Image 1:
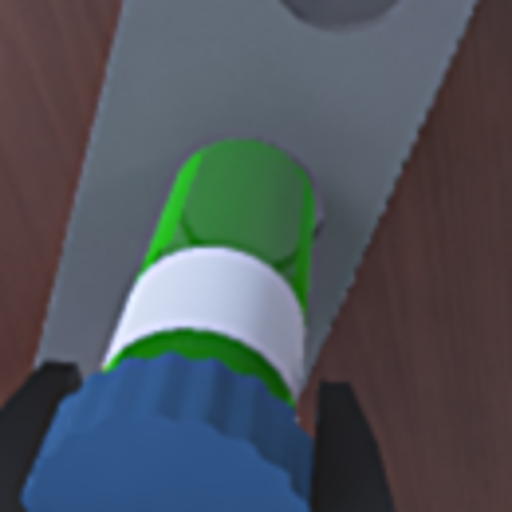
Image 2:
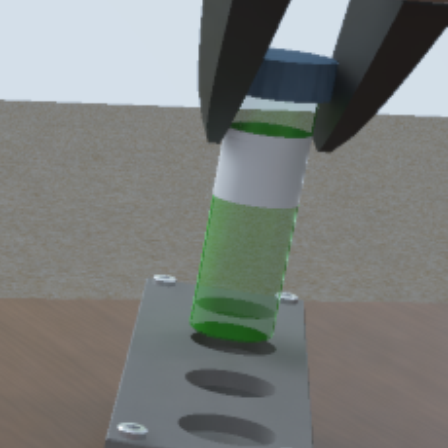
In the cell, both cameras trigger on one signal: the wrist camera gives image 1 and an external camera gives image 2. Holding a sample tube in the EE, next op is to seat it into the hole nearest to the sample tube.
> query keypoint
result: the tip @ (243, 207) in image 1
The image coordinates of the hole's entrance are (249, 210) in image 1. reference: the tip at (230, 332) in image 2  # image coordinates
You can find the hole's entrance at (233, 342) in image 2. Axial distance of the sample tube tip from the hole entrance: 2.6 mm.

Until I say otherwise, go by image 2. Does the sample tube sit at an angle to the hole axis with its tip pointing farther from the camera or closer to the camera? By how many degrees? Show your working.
If it were straight, the sample tube would be seen about 76° from end-on
It's seen about 76° from end-on
Its back end leans 76 - 76 = 0°
=> 0 deg

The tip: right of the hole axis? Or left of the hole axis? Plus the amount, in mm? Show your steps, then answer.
Tip at (230, 332), hole at (233, 342)
Gap along the axis ≈ 2.6 mm
Pushed straight in, it lands at (228, 340)
Its miss has a component of 4.7 px left
Scale that way ≈ 3.73 px/mm
Offset = 4.7 / 3.73 = 1.3 mm
=> Left, 1.3 mm

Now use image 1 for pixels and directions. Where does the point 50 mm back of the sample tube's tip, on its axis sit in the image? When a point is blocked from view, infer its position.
(202, 381)

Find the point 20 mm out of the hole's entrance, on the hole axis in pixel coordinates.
(237, 267)

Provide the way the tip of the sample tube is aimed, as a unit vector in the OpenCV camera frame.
[0.10, -0.59, 0.80]

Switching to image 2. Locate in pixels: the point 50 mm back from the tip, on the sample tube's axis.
(264, 155)

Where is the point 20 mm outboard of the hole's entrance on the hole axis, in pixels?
(246, 273)

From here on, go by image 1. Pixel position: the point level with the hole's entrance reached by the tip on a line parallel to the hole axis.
(245, 200)
